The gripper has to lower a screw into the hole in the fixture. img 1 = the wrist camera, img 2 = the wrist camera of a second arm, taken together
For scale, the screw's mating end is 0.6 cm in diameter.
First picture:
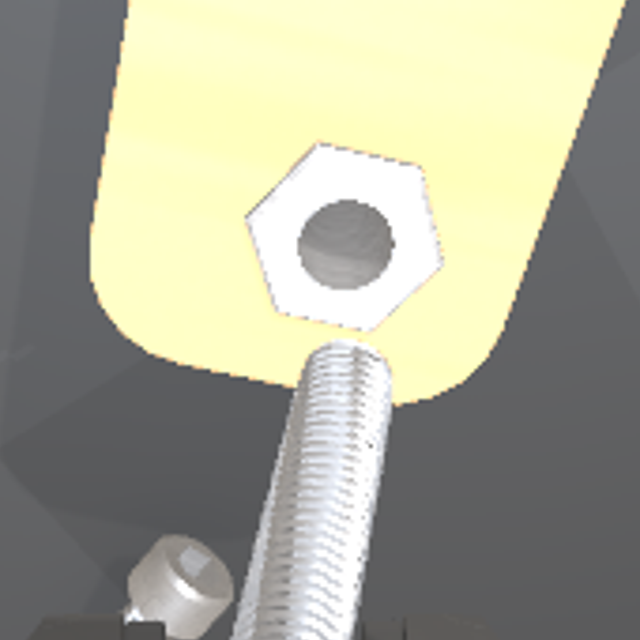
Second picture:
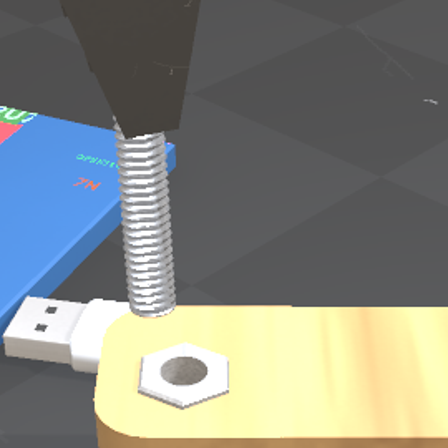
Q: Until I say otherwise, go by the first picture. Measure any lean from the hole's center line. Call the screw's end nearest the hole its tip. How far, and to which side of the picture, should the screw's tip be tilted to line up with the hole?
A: 8.4° to the left
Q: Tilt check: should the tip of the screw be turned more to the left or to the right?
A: left
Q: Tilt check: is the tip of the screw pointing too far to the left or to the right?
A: right
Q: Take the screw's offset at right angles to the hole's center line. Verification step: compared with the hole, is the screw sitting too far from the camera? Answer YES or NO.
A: YES
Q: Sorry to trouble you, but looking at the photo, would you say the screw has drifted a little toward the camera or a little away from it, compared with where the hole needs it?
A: away
